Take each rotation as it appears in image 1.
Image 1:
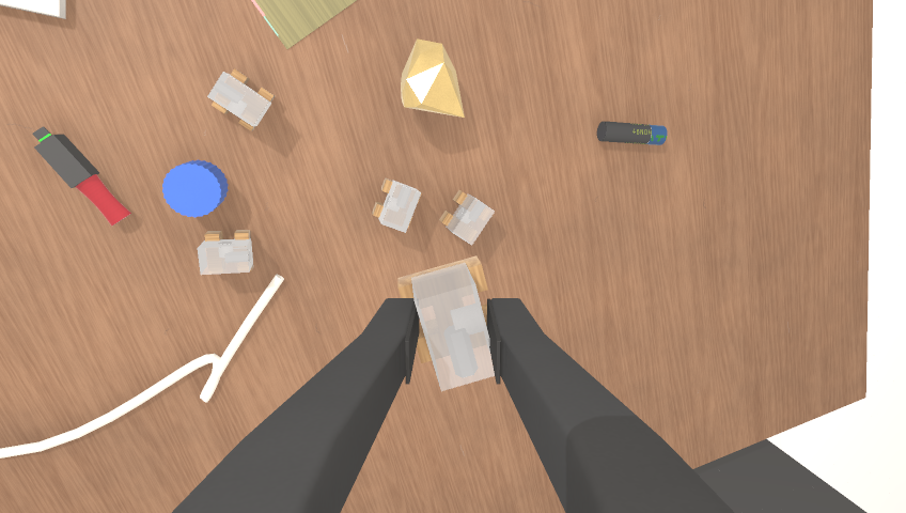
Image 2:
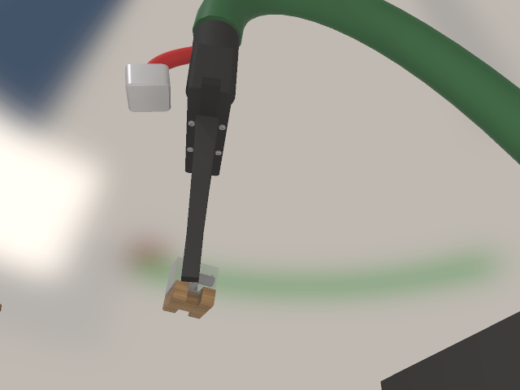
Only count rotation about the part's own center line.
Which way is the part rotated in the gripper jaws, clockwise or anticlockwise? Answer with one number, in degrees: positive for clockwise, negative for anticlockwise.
-15
